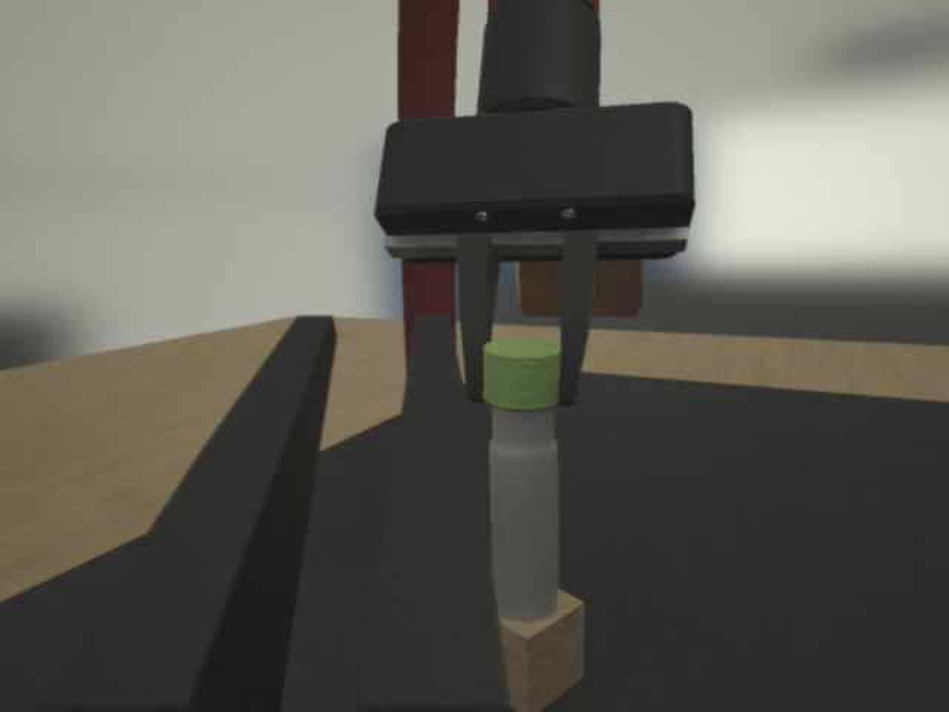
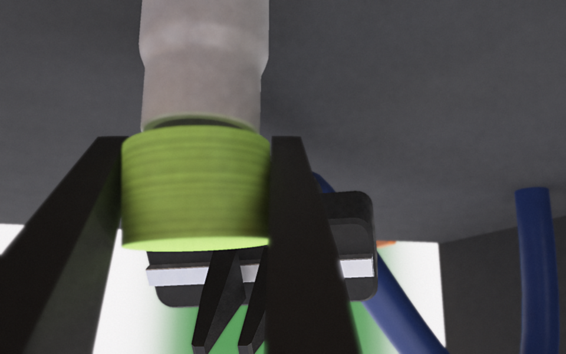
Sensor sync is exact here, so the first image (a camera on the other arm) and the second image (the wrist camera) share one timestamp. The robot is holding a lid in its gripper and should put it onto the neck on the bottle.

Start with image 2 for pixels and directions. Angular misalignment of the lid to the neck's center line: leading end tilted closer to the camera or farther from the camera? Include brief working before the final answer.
If it were straight, the lid would be seen about 72° from end-on
It's seen about 75° from end-on
Its back end leans 75 - 72 = 3° farther from the camera, so its leading end points closer to the camera
Answer: closer

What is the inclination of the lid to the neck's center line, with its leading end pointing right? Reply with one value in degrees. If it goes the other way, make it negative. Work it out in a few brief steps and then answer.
Leading end at (197, 147)
10 mm back along its center line: (198, 195)
If it were straight, that would be at (195, 194)
The difference has a component of 3.1 px right
At about 5.06 px/mm, that's 3.1 / 5.06 = 0.6 mm
Its back end leans asin(0.6 / 10) = 3° that way, so its leading end points left
Answer: -3

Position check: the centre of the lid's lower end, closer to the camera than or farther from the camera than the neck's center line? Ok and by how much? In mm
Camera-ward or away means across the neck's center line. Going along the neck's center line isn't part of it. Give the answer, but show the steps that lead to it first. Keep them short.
Image 2: leading end at (197, 147), neck at (201, 135)
Image 1: leading end at (520, 397), neck at (522, 402)
Let g be the gap along the axis, d the offset away from image 2's camera, and s the offset to the right in image 2
s ≈ -0.6 mm
In image 2 it looks 2.3 mm out along the axis: 0.95 g + 0.33 d = 2.3
In image 1 it looks 2.0 mm out along the axis: 0.96 g - 0.26 d - 0.08 s = 2.0
Solving: g = 2.2 mm, d = 0.6 mm
Answer: farther, 0.6 mm

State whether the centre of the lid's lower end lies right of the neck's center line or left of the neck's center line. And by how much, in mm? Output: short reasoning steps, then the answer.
Leading end at (197, 147), neck at (201, 135)
Gap along the axis ≈ 2.3 mm
Pushed straight on, it lands at (198, 136)
Its miss has a component of 2.7 px left
Scale that way ≈ 4.94 px/mm
Offset = 2.7 / 4.94 = 0.5 mm
Answer: left, 0.5 mm
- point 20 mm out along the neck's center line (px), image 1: (521, 352)
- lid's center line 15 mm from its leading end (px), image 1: (521, 360)
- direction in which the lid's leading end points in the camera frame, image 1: [-0.01, 0.96, 0.27]
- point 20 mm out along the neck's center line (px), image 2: (196, 232)
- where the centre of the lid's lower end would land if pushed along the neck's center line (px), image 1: (520, 402)

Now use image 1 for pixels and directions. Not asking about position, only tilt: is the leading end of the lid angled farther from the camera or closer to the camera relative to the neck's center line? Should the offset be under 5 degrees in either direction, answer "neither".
neither

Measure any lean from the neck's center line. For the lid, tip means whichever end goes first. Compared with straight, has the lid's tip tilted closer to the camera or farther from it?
Farther from the camera.

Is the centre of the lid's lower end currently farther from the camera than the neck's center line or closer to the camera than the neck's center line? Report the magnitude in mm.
closer, 0.5 mm
